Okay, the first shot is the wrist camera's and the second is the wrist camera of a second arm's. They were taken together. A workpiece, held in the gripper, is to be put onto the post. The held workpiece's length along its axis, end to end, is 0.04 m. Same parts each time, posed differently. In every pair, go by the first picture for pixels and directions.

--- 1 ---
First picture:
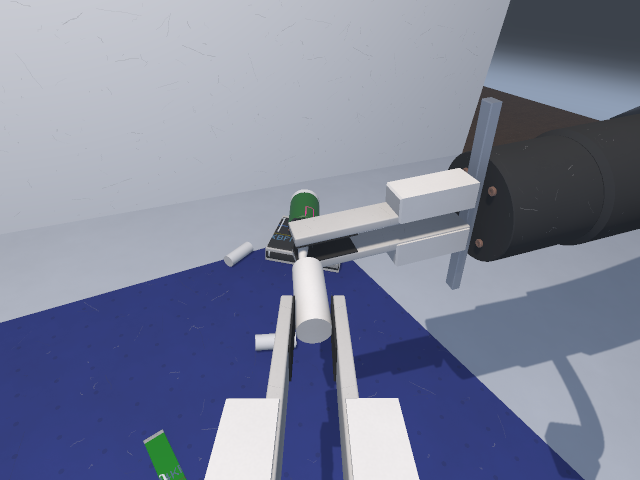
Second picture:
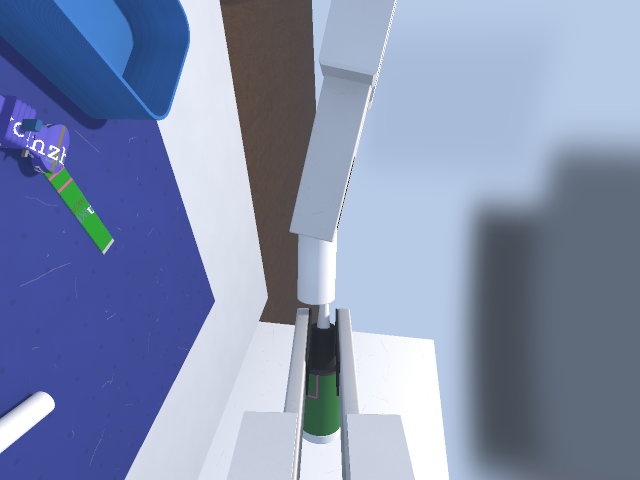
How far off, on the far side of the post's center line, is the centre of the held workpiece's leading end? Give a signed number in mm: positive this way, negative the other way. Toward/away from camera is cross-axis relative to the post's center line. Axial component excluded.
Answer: 3

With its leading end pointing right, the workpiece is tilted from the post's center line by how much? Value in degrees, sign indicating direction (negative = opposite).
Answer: -5

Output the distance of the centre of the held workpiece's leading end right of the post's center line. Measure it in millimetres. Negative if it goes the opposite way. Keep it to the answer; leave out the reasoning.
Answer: 3
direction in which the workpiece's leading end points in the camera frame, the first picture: [-0.10, -0.58, 0.81]
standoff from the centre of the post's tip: 2 mm

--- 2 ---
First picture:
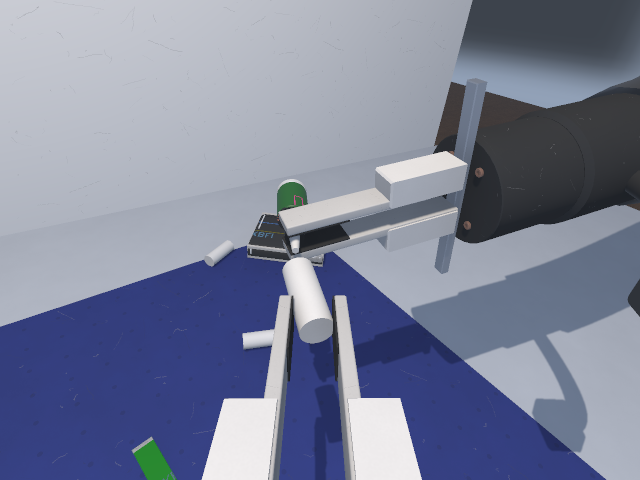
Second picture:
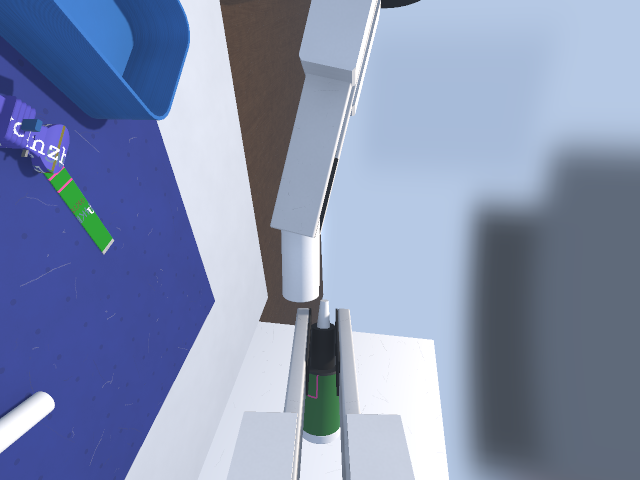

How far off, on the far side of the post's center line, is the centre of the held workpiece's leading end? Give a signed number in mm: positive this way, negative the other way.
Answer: 10

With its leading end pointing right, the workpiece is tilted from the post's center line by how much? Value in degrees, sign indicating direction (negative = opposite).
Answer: -9

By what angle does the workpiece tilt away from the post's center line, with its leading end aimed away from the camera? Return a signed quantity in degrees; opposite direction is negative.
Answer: -1

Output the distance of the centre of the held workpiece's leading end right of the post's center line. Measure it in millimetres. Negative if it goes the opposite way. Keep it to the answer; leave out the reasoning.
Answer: 0
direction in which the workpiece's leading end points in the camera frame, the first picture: [-0.25, -0.58, 0.77]
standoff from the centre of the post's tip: 2 mm

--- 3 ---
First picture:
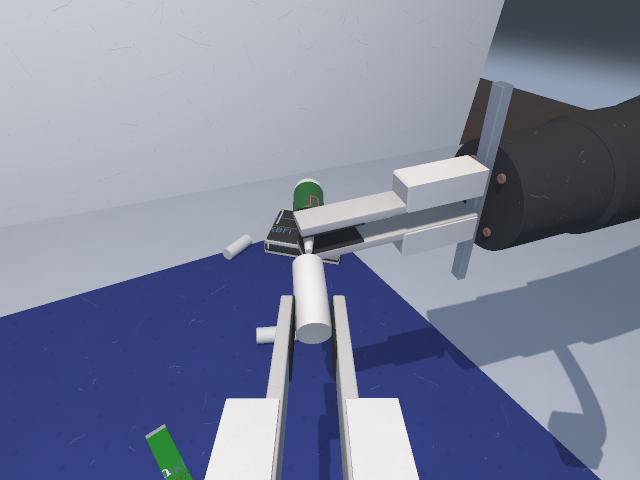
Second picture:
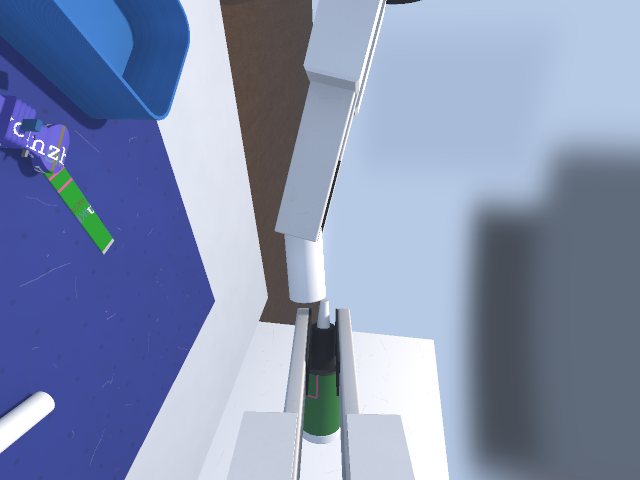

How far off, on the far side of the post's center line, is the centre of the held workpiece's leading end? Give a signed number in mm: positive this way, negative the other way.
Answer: 7

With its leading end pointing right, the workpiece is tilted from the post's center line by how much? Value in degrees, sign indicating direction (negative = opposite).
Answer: -4

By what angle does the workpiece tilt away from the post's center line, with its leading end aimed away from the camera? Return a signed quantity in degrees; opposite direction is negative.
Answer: -5

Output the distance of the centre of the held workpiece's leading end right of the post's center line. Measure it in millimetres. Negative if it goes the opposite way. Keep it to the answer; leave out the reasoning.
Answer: 0
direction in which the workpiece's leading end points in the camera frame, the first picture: [-0.09, -0.67, 0.74]
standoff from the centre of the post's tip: 1 mm

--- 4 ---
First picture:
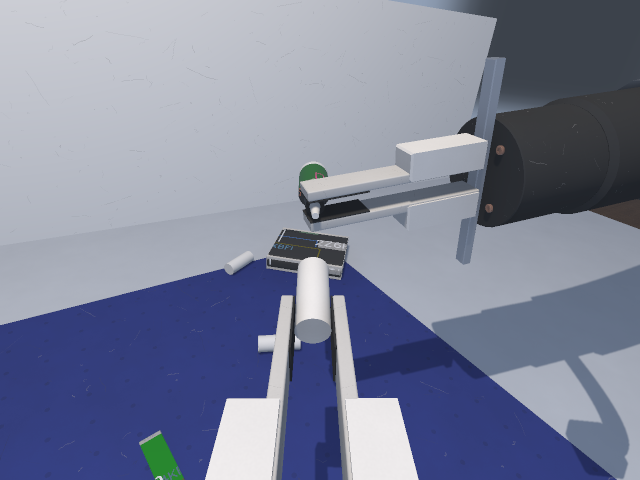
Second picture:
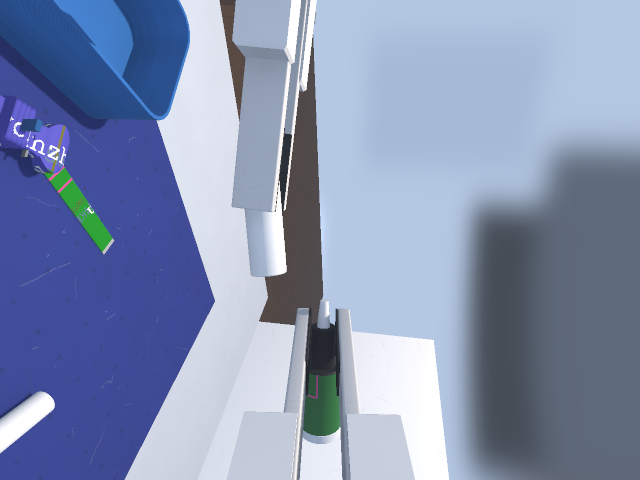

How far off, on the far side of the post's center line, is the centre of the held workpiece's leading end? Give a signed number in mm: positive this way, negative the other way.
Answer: 24

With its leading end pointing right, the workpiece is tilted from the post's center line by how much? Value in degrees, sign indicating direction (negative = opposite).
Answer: 1

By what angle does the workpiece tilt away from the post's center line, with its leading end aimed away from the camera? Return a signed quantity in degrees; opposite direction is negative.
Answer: -6

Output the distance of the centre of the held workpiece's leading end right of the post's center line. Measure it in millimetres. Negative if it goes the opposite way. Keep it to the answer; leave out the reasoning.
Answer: -2
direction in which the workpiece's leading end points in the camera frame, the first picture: [-0.01, -0.58, 0.81]
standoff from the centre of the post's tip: 10 mm

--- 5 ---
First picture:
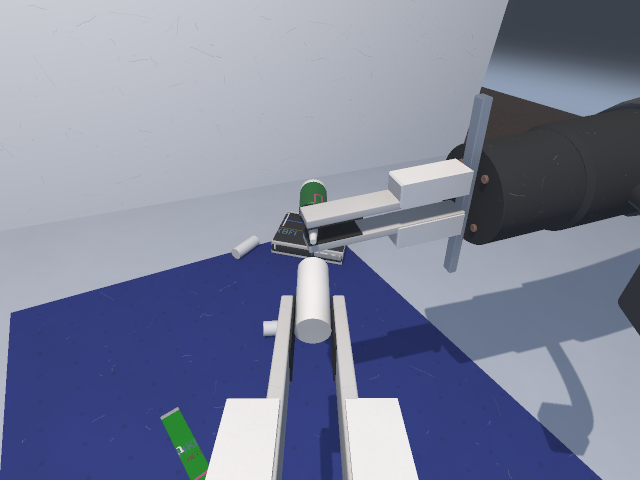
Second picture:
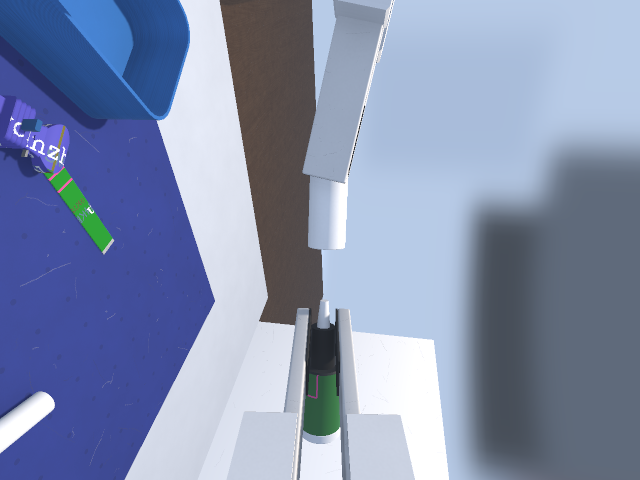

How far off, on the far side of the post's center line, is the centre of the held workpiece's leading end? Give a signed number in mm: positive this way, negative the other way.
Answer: 0

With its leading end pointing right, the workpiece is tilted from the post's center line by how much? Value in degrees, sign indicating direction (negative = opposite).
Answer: 0

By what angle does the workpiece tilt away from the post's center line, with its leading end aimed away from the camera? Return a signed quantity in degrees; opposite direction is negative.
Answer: 0

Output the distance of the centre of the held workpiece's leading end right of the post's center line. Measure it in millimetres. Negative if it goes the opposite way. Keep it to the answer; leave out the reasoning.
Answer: 0
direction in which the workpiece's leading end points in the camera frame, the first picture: [-0.01, -0.58, 0.81]
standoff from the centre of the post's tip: 23 mm
